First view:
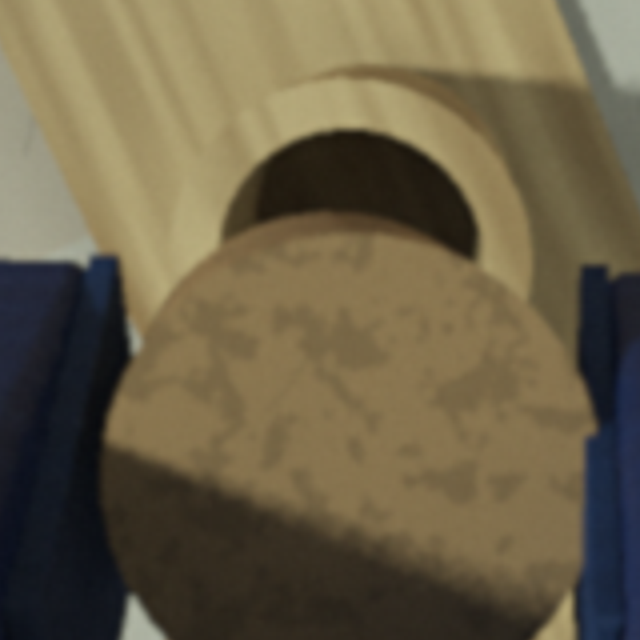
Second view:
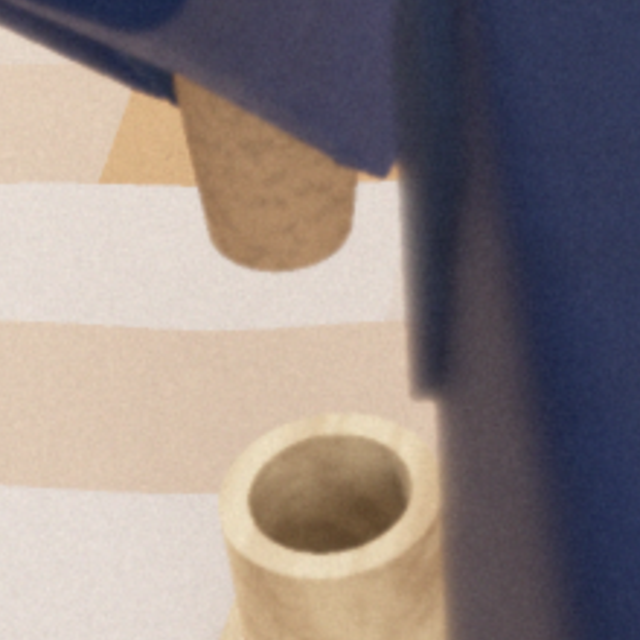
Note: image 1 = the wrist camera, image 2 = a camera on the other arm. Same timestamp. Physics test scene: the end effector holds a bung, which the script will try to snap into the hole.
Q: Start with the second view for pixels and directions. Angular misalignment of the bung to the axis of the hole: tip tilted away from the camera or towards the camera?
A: away
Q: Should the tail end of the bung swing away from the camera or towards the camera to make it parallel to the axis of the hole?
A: away
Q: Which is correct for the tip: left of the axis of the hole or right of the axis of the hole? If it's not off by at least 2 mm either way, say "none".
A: none
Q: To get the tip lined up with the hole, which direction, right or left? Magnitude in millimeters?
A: right, 0.9 mm
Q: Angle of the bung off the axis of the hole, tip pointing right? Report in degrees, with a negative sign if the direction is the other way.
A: -4
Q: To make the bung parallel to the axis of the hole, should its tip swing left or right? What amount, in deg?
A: right, 4 degrees
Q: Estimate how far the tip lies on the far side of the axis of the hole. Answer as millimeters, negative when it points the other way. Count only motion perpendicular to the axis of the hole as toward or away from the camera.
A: -0.6
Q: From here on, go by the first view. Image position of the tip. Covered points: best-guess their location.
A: (319,360)
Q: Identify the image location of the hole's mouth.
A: (351,262)
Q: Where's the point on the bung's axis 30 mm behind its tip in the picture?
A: (346,451)
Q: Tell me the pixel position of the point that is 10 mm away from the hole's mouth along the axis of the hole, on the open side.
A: (346,276)
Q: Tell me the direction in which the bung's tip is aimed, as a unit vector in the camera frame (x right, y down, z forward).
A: [-0.18, -0.23, 0.96]
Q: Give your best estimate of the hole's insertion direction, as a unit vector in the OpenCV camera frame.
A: [-0.08, -0.24, 0.97]
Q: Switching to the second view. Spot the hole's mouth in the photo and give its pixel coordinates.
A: (330,492)
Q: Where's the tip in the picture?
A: (280,222)
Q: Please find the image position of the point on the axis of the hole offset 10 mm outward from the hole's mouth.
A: (321,436)
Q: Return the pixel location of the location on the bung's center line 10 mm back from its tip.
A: (276,156)
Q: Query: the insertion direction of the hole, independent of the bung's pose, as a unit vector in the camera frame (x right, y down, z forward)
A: [0.10, 0.81, 0.57]
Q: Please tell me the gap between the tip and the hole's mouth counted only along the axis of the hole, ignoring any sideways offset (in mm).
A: 45.2 mm
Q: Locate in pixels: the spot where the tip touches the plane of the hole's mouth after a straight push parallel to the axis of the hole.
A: (323,496)
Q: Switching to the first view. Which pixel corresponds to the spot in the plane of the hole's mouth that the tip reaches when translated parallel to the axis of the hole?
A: (349,275)
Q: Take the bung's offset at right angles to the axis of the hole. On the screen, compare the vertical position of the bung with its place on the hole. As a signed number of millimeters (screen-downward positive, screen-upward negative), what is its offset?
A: +1.0 mm
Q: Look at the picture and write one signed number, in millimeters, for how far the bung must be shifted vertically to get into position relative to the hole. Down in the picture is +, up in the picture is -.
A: -1.0 mm
